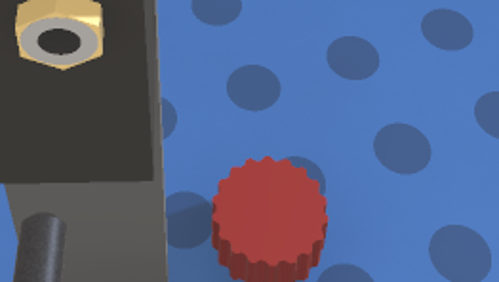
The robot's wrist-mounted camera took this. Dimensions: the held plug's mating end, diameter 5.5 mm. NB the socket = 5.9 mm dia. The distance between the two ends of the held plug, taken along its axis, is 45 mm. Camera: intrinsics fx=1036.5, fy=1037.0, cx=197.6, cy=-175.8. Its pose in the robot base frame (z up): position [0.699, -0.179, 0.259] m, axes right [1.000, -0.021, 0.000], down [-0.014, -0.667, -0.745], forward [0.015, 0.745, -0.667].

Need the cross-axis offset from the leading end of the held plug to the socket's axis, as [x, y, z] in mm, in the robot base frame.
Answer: [-0.1, 0.0, 1.3]
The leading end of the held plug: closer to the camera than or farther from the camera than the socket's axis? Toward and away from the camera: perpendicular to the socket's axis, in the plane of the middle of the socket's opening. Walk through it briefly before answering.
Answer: Leading end at (44, 220), socket at (59, 41)
Gap along the axis ≈ 24.6 mm
Pushed straight in, it lands at (60, 47)
Its miss has a component of 5.9 px farther from the camera
Scale that way ≈ 4.45 px/mm
Offset = 5.9 / 4.45 = 1.3 mm
Answer: farther
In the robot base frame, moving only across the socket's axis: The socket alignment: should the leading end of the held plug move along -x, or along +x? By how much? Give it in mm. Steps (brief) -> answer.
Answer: Move right ≈ -0.3 mm, along [0.99, 0.00, -0.14]
Move farther from the camera ≈ -1.3 mm, along [-0.14, 0.00, -0.99]
x: -0.3 × 0.99 + -1.3 × -0.14 = -0.1 mm
Answer: 0.1 mm -x
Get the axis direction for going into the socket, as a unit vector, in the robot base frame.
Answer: [0.00, 1.00, 0.00]
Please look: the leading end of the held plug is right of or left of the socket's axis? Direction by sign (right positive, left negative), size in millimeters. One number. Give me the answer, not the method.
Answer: 0.3
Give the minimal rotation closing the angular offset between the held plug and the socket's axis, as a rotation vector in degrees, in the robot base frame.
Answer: [0, 0, 1]
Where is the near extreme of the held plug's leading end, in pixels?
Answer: (45, 212)
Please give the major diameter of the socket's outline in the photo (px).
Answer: 44
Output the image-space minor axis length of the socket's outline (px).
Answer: 26
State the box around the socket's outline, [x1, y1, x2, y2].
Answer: [37, 28, 81, 54]
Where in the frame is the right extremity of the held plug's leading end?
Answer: (60, 221)
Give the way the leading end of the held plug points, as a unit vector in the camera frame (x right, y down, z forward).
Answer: [0.00, -0.67, 0.75]
